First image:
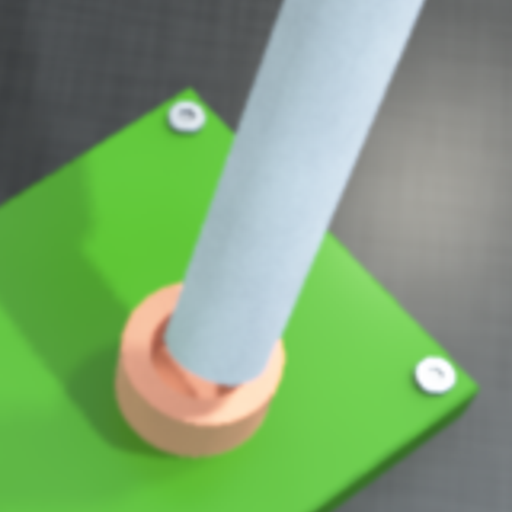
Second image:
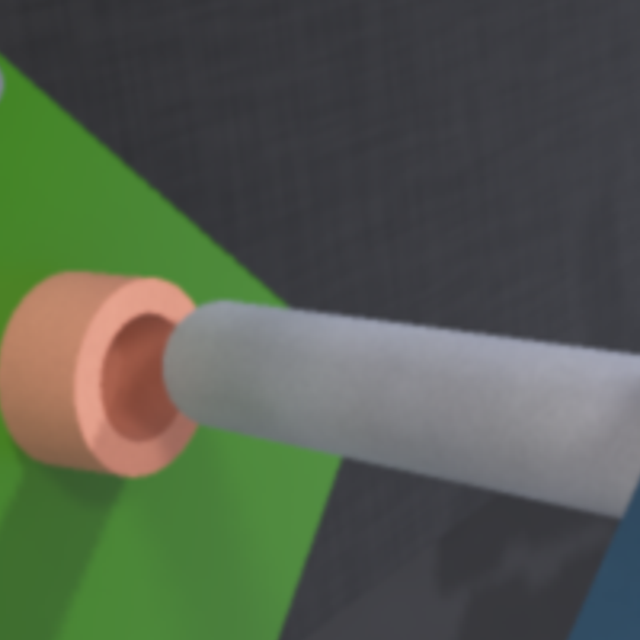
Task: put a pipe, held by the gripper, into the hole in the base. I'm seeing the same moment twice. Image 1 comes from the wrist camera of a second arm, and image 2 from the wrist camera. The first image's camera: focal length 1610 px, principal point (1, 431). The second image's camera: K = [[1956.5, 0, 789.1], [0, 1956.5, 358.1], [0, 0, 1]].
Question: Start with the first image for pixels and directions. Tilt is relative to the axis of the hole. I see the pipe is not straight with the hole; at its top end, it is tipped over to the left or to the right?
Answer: It is tipped to the right.
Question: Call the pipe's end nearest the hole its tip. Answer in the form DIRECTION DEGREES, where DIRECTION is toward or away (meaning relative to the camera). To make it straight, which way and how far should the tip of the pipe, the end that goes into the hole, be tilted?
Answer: away 22
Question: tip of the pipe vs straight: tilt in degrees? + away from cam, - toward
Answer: -22°
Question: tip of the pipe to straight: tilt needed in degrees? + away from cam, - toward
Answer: +22°
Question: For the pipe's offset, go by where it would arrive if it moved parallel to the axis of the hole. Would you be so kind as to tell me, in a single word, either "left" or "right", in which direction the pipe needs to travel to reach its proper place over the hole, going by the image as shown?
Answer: left
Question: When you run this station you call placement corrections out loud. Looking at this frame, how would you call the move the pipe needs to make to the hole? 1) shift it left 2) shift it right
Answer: 1
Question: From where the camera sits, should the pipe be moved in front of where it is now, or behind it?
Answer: behind
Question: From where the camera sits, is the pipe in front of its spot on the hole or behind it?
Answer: in front
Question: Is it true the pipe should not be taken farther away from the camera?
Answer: No
